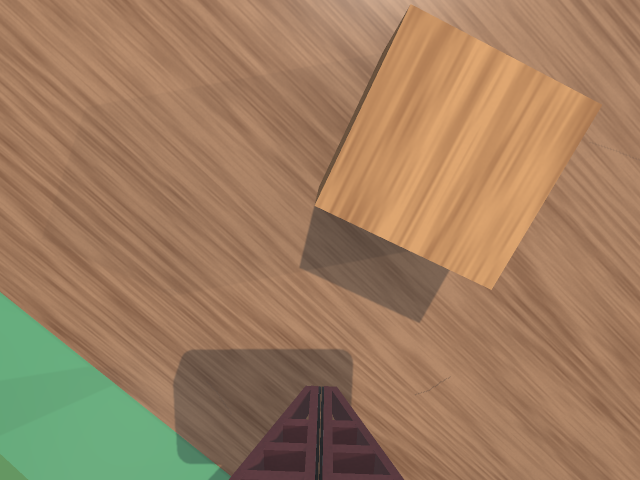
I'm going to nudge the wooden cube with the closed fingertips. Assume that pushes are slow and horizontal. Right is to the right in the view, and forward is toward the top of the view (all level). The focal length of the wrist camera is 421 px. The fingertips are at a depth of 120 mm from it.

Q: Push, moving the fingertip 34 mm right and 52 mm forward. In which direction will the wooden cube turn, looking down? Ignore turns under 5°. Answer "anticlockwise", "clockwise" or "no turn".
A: anticlockwise

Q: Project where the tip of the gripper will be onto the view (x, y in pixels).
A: (452, 214)

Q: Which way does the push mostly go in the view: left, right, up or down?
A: up

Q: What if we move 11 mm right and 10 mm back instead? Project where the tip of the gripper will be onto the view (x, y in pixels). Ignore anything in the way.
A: (358, 428)

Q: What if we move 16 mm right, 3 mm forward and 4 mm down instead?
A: (377, 378)

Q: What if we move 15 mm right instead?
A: (373, 396)

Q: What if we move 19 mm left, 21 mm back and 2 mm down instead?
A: (257, 454)
